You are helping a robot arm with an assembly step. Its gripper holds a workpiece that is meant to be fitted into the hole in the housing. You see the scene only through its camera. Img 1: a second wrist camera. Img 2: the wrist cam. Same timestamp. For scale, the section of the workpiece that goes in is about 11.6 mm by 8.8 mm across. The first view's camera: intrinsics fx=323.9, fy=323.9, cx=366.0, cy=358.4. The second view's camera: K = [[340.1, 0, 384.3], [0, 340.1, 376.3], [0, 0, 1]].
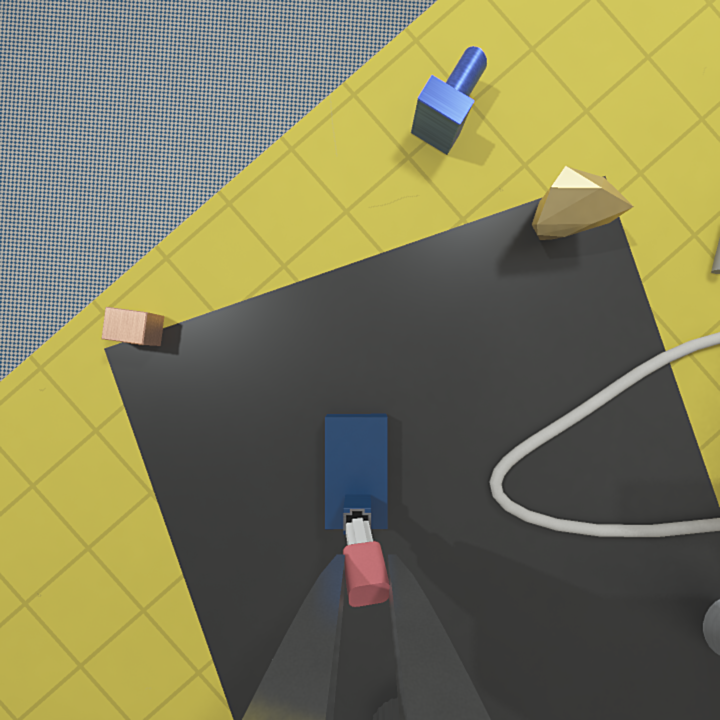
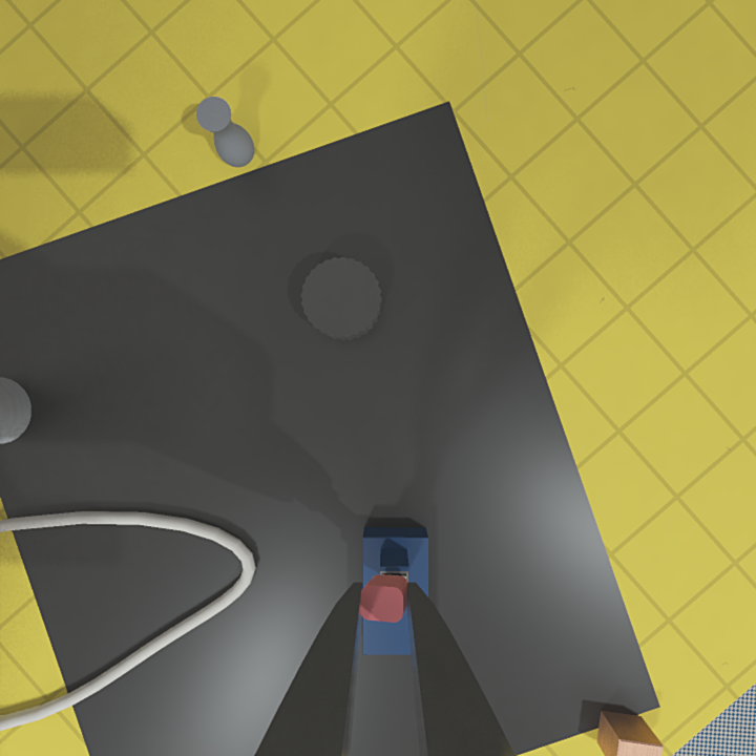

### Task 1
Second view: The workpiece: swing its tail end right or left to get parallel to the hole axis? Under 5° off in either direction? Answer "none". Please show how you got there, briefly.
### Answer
Tip at [394, 582]
30 mm back along its center line: [384, 599]
If it were straight, that would be at [396, 626]
The difference has a component of 11.3 px left
At about 2.41 px/mm, that's 11.3 / 2.41 = 4.7 mm
Its tail end leans asin(4.7 / 30) = 9° that way, so its tip points right
So: right

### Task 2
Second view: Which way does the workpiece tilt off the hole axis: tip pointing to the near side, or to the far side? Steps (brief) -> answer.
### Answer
Tip at [394, 582]
30 mm back along its center line: [384, 599]
If it were straight, that would be at [396, 626]
The difference has a component of 24.2 px to the near side
At about 2.41 px/mm, that's 24.2 / 2.41 = 10.0 mm
Its tail end leans asin(10.0 / 30) = 19° that way, so its tip points to the far side
So: far side
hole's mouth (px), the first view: [357, 521]
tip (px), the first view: [357, 526]
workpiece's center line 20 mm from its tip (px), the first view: [363, 561]
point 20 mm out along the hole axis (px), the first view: [356, 542]
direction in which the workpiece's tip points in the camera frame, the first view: [-0.17, -0.33, 0.93]
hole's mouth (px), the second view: [394, 580]
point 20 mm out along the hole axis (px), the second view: [395, 607]
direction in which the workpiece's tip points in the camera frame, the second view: [0.17, 0.33, 0.93]
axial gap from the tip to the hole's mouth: 3.4 mm
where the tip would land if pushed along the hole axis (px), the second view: [394, 578]
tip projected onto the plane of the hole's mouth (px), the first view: [357, 523]
